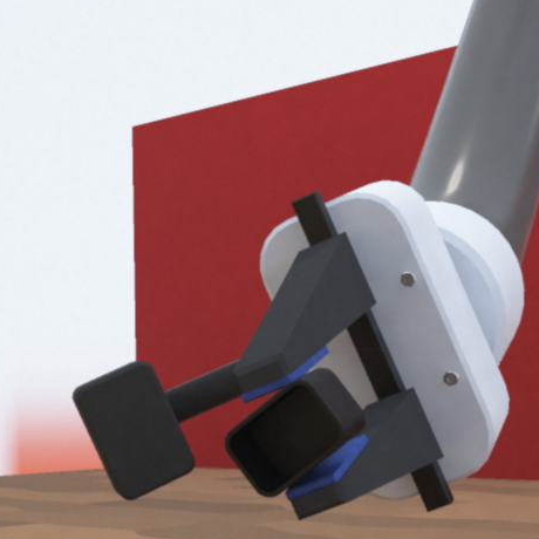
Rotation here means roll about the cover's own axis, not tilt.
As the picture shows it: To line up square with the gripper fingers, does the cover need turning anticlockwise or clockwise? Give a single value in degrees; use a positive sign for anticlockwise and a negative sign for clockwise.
-16
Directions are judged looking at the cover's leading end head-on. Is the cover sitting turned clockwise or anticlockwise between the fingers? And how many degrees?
anticlockwise, 16 degrees
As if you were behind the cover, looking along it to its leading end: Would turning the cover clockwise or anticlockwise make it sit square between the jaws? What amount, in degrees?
anticlockwise, 16 degrees
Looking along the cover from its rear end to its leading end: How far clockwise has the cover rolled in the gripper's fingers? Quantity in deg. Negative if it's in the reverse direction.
16
